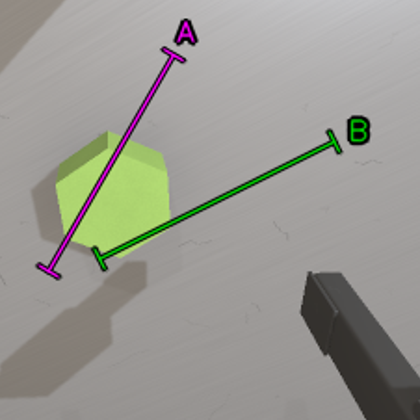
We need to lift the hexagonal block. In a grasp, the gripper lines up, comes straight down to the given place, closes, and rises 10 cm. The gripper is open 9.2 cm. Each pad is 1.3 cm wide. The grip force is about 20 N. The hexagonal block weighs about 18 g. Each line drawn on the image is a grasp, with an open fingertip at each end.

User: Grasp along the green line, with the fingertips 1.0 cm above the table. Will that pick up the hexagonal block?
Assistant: No.
